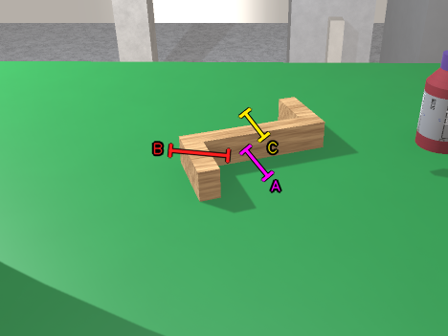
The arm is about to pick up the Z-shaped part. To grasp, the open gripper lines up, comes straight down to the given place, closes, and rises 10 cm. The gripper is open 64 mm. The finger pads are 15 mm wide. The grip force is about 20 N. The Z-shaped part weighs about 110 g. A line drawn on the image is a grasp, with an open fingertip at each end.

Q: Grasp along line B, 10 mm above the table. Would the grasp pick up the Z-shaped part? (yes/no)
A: no
